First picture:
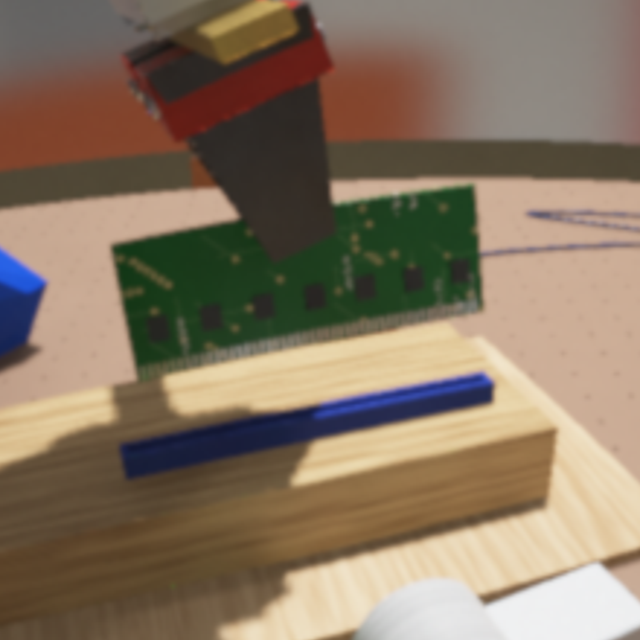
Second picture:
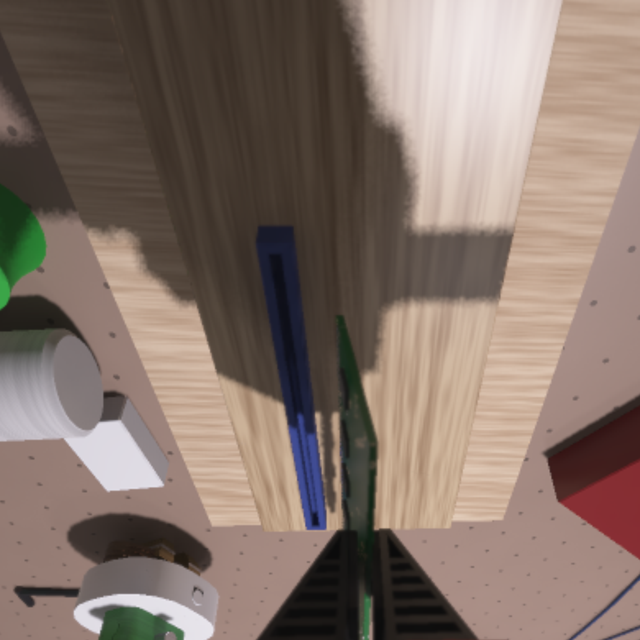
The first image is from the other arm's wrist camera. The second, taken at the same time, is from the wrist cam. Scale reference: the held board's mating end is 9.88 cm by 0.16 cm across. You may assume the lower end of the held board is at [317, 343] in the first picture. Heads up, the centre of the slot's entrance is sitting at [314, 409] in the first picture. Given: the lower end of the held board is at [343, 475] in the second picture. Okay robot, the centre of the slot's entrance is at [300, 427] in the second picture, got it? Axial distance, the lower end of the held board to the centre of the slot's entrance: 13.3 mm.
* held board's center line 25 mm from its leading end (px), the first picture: [306, 253]
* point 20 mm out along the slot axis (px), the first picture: [311, 342]
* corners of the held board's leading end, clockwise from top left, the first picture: [146, 378], [473, 312], [476, 313], [147, 380]
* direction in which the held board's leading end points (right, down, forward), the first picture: [0.12, 0.88, 0.46]
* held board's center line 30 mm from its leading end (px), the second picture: [362, 566]
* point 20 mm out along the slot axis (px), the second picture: [297, 483]
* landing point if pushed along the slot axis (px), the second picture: [343, 440]
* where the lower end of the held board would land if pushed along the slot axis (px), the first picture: [319, 386]

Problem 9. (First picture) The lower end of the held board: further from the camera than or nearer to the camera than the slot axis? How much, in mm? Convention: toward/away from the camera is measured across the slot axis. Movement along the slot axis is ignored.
further, 13 mm

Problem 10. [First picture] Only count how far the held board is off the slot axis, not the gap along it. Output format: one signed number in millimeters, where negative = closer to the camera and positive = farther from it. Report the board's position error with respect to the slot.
13

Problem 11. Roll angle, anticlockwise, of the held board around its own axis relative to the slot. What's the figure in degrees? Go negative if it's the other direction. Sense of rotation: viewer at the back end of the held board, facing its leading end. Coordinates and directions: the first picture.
-2

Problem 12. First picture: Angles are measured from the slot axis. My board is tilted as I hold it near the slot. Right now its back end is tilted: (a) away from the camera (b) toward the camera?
a

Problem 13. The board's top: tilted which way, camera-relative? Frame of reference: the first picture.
Away from the camera.

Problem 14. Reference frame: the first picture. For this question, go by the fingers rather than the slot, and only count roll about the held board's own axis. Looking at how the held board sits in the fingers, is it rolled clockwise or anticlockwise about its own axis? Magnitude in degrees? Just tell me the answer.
clockwise, 1 deg

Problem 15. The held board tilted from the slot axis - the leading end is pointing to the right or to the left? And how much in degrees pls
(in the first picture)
right, 4 deg

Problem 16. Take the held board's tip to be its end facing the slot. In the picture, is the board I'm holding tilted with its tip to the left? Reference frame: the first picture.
No

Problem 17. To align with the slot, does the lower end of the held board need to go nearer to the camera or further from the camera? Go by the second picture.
nearer

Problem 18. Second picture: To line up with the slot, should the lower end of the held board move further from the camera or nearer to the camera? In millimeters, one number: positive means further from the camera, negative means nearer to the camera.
-4

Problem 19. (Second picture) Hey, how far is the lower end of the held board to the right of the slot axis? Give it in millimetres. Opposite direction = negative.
12

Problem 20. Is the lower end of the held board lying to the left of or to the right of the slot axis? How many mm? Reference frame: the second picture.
right, 12 mm
